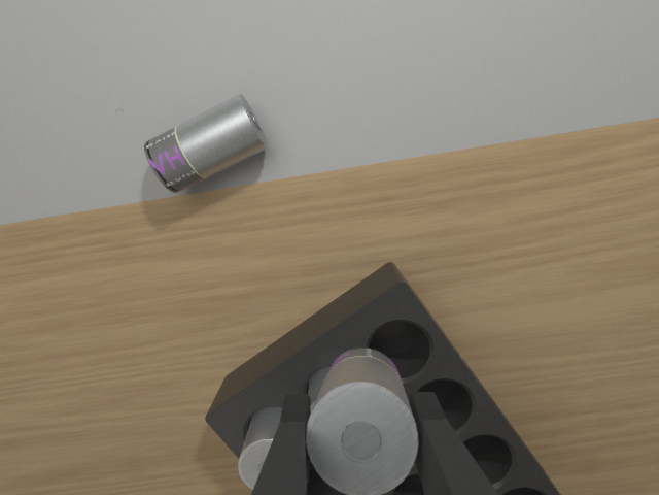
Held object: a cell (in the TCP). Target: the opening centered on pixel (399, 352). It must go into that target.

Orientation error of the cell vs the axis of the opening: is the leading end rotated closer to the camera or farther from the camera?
Farther

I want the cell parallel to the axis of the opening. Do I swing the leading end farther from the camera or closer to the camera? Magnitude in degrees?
Closer, 15.9 degrees

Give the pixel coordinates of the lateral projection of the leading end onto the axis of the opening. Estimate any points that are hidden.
[418, 405]

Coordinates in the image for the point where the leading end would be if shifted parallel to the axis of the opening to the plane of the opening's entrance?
[356, 336]

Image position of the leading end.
[363, 385]

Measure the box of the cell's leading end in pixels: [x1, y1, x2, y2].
[325, 347, 401, 424]

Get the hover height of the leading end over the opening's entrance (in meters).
0.053 m

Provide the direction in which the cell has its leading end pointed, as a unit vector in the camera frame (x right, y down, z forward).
[0.09, 0.07, 0.99]

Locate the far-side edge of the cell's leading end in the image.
[372, 423]

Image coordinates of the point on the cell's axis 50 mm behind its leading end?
[361, 426]

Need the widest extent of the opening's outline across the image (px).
62 px

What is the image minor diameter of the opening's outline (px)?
57 px

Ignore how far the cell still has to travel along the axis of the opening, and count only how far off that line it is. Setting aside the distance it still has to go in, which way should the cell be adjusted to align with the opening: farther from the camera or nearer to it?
Farther

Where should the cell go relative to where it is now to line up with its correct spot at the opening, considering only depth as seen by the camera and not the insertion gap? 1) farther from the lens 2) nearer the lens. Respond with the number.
1

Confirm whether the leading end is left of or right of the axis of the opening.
Left

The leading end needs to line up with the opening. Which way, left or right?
Right

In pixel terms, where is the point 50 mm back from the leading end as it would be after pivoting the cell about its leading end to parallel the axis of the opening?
[374, 466]
